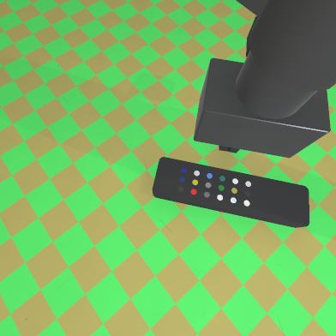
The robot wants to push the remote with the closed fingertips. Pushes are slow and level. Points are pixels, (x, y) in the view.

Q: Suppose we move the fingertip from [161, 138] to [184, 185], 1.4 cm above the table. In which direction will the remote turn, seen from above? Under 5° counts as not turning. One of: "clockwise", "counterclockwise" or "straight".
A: counterclockwise
